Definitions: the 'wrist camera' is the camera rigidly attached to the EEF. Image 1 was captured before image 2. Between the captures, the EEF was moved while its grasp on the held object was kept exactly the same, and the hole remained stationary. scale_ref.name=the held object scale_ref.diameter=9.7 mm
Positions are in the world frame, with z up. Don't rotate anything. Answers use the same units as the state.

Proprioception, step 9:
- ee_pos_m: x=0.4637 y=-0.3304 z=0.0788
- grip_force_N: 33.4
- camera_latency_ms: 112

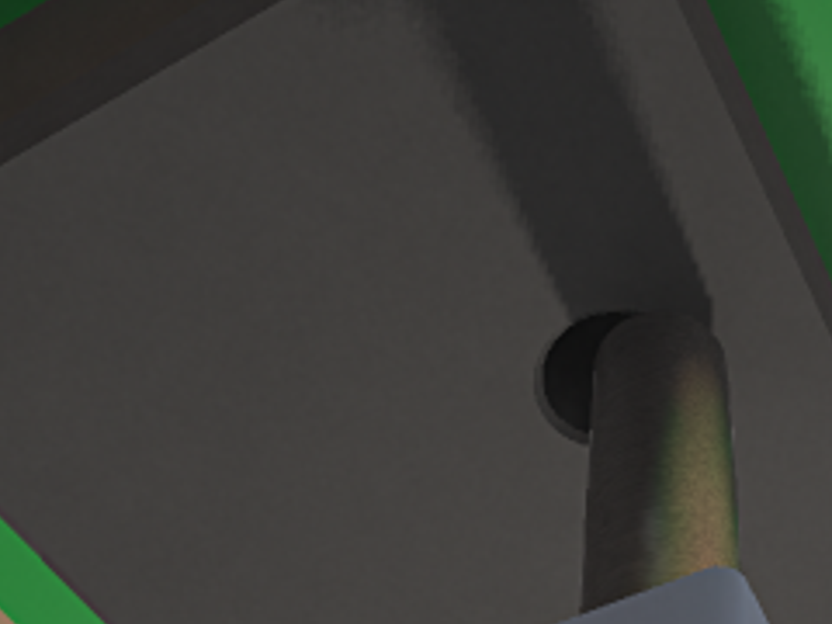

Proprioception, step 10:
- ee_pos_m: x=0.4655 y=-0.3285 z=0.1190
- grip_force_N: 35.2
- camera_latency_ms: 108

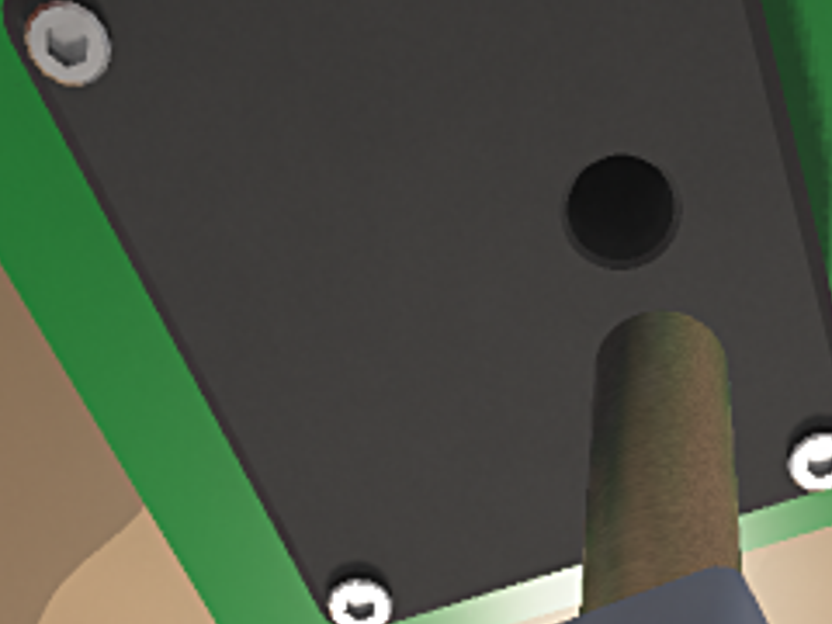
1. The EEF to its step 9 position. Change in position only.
x=-0.0018 y=-0.0019 z=-0.0402
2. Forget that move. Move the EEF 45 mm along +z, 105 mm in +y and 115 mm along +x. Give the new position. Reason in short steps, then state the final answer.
Now at x=0.4655 y=-0.3285 z=0.1190
Move by x=0.1150 y=0.1050 z=0.0450
x: 0.4655 + 0.1150 = 0.5805
y: -0.3285 + 0.1050 = -0.2235
z: 0.1190 + 0.0450 = 0.1640
Answer: x=0.5805 y=-0.2235 z=0.1640
